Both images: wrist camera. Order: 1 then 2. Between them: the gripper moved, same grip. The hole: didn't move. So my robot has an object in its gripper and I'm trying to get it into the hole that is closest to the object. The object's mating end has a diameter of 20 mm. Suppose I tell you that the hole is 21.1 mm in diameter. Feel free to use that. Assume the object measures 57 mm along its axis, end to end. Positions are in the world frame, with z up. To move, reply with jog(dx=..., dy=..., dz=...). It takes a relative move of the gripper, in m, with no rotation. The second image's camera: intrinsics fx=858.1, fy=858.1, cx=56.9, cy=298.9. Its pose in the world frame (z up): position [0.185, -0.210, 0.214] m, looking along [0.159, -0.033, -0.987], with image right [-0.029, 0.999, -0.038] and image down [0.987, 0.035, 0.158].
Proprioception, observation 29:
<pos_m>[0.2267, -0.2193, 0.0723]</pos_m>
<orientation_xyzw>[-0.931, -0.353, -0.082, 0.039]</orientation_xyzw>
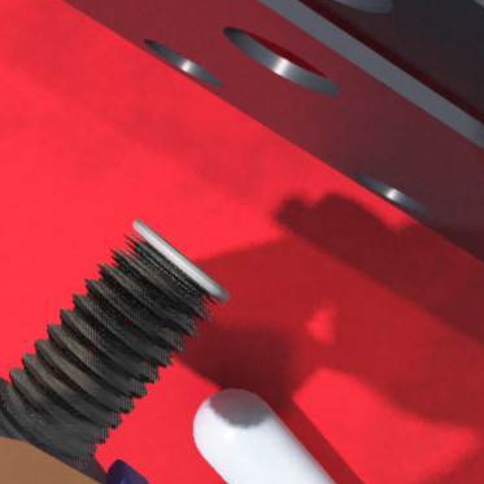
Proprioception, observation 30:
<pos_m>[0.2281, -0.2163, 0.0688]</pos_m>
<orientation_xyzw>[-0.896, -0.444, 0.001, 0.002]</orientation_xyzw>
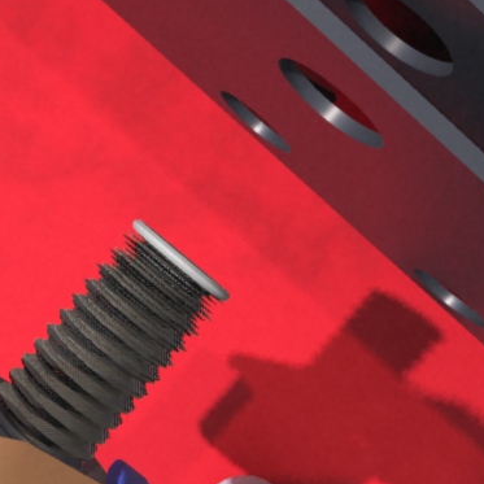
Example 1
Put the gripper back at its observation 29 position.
jog(dx=-0.0014, dy=-0.0030, dz=0.0035)

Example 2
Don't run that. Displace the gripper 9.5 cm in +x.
jog(dx=0.0950, dy=0.0000, dz=0.0000)
